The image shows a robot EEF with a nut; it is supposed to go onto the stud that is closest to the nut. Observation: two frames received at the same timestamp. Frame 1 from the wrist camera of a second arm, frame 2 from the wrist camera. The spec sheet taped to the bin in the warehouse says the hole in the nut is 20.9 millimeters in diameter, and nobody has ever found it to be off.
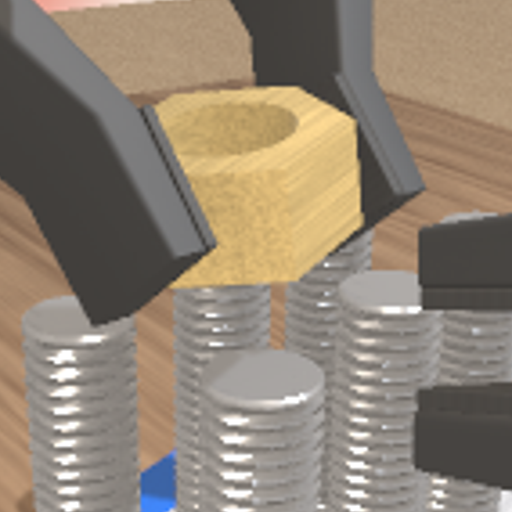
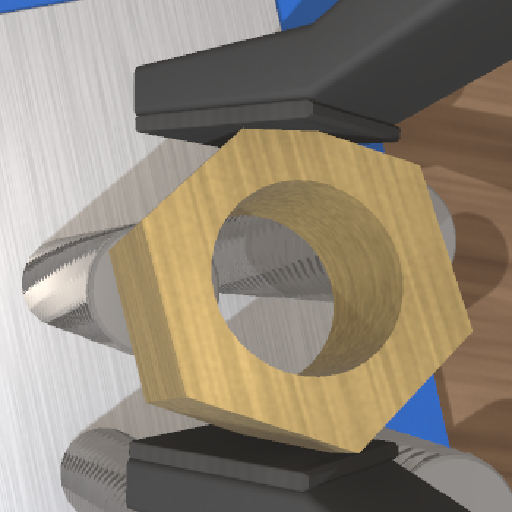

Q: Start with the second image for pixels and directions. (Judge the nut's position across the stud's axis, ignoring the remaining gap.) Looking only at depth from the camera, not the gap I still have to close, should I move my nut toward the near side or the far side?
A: Toward the near side.

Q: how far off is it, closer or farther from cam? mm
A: farther, 6 mm

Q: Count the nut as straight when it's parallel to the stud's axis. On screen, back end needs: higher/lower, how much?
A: Lower, 9°

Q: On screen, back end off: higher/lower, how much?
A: Higher, 9°

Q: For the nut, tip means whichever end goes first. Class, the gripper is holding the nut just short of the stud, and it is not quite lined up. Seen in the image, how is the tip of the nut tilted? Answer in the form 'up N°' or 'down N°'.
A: down 9°
